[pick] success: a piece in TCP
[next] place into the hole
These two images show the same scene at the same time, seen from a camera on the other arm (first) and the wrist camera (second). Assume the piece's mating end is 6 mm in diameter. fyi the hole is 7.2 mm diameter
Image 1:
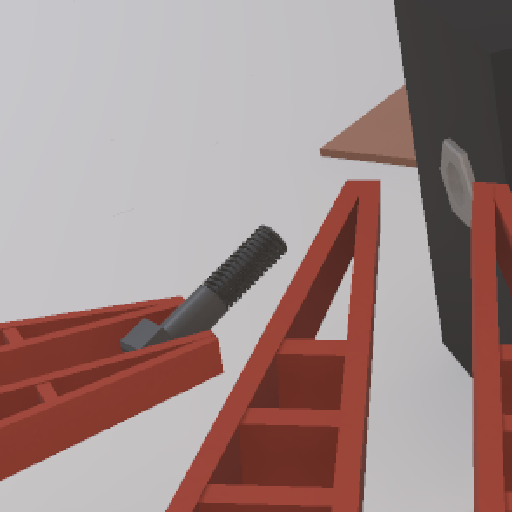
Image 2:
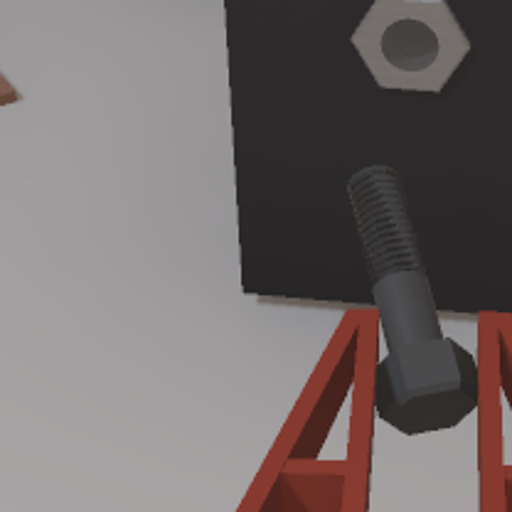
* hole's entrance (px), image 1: (455, 184)
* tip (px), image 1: (274, 237)
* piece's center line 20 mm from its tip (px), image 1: (184, 328)
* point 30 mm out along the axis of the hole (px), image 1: (276, 234)
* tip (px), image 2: (373, 181)
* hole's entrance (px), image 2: (409, 45)
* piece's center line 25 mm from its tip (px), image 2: (424, 380)
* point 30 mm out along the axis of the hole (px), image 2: (374, 175)
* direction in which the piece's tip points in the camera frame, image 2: [-0.22, -0.83, 0.51]
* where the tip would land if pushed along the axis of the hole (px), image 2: (409, 49)
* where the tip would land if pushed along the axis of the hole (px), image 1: (455, 187)
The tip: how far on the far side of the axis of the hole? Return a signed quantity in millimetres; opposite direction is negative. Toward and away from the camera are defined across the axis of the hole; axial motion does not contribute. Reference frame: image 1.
0
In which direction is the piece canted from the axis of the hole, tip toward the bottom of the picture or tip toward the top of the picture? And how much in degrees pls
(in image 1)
up, 28°
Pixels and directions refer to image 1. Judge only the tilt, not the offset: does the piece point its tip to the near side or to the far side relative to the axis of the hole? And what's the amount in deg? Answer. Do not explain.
far side, 10°
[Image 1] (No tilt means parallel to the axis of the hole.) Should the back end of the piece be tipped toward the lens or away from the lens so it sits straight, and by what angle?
Away from the lens, 10°
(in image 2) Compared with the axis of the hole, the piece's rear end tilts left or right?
right
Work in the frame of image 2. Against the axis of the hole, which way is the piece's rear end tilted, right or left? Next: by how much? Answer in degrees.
right, 24°
